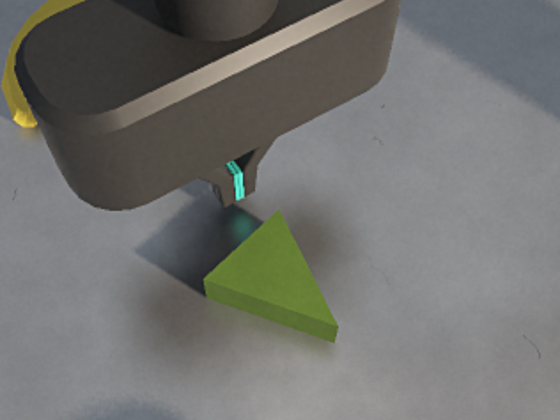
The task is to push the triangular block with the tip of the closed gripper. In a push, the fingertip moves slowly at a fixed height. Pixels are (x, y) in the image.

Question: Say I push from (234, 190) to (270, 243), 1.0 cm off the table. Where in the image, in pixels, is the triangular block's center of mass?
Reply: (273, 280)

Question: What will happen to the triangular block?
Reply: It slides, and turns clockwise by about 15° (seen from above).
